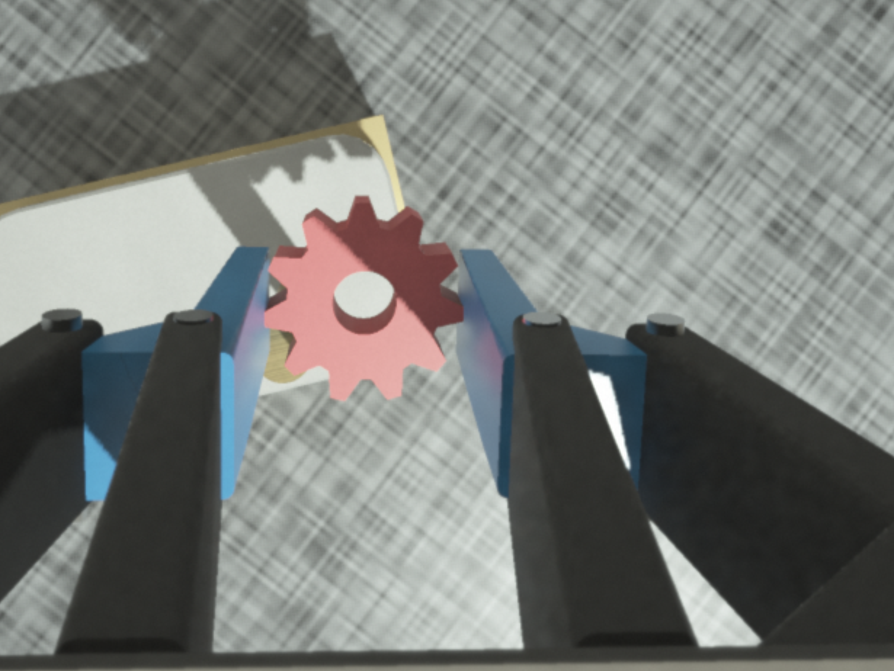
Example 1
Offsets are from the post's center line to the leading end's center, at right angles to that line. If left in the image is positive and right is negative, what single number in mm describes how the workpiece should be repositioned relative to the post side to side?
+13.6 mm
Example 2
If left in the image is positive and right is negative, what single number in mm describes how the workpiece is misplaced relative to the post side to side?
-13.6 mm
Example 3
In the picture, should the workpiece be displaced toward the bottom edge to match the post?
Yes
